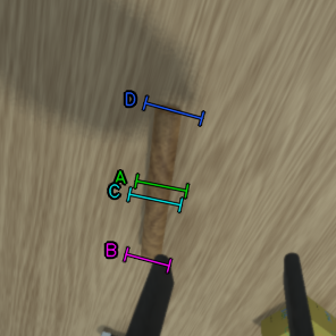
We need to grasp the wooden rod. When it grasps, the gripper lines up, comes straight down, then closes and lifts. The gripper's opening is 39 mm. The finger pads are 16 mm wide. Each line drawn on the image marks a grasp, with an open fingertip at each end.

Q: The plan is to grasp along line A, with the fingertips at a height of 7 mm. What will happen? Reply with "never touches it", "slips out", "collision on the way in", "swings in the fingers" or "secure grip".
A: secure grip
